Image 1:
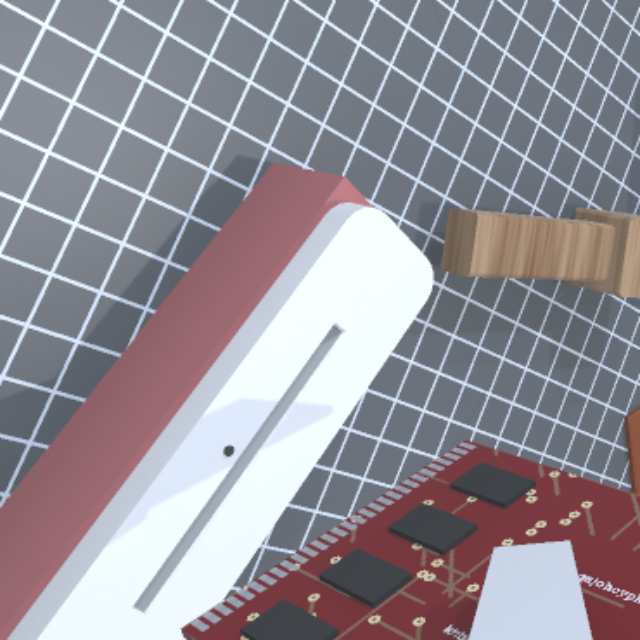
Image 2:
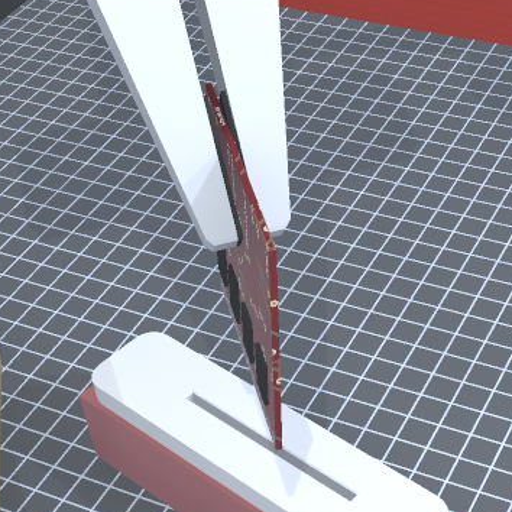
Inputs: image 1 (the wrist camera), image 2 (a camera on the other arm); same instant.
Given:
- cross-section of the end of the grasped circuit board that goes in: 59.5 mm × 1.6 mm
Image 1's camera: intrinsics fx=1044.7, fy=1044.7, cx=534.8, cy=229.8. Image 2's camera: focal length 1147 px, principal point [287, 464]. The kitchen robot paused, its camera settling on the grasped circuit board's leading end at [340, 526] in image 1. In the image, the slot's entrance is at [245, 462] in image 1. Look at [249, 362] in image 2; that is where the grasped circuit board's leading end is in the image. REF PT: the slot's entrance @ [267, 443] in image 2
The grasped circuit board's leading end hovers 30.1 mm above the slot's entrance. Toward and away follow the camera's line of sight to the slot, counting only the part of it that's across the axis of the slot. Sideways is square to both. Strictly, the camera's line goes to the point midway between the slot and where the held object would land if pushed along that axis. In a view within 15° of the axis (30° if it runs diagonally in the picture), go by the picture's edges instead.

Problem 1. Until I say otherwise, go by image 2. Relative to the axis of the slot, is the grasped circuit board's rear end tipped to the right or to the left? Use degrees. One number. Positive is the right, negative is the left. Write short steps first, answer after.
Leading end at [249, 362]
50 mm back along its center line: [240, 200]
If it were straight, that would be at [227, 195]
The difference has a component of 12.2 px to the right
At about 4.6 px/mm, that's 12.2 / 4.6 = 2.7 mm
Its rear end leans asin(2.7 / 50) = 3° that way, so its leading end points to the left
=> +3
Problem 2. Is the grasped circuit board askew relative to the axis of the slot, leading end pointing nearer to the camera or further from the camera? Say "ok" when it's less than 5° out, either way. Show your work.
Leading end at [249, 362]
50 mm back along its center line: [240, 200]
If it were straight, that would be at [227, 195]
The difference has a component of 6.4 px nearer to the camera
At about 2.7 px/mm, that's 6.4 / 2.7 = 2.4 mm
Its rear end leans asin(2.4 / 50) = 3° that way, so its leading end points further from the camera
=> ok
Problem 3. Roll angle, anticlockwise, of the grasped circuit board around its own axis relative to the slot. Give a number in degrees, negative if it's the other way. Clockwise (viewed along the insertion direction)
-33
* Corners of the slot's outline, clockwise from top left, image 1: [335, 325], [343, 332], [145, 613], [133, 608]
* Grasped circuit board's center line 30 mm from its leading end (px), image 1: [465, 583]
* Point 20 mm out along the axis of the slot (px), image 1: [305, 497]
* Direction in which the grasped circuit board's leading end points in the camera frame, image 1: [-0.74, -0.09, 0.67]
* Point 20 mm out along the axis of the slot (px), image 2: [260, 390]
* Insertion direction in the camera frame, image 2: [0.07, 0.66, 0.74]
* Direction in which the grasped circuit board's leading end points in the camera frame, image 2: [0.02, 0.63, 0.77]
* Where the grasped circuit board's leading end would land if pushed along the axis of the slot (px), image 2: [260, 444]
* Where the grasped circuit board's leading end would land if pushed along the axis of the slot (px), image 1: [246, 470]
